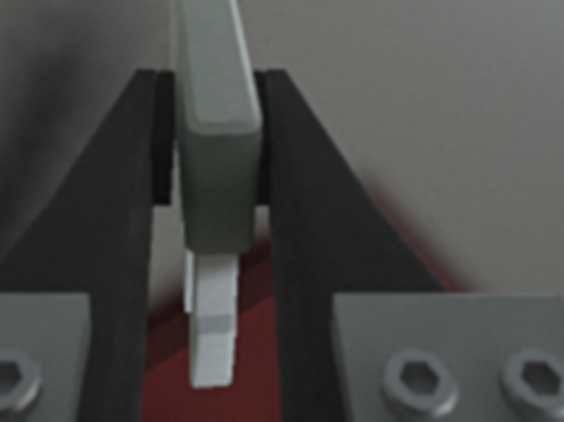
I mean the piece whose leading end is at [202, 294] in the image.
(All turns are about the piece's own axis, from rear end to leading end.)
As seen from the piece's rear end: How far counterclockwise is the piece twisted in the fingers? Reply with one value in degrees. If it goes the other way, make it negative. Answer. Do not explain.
5
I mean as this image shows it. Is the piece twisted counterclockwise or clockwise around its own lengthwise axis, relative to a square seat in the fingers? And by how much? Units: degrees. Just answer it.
5 degrees counterclockwise
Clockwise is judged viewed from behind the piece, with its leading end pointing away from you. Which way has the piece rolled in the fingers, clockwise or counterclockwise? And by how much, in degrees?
5 degrees counterclockwise
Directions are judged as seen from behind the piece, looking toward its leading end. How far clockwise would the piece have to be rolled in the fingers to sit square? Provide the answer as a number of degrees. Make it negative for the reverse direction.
5
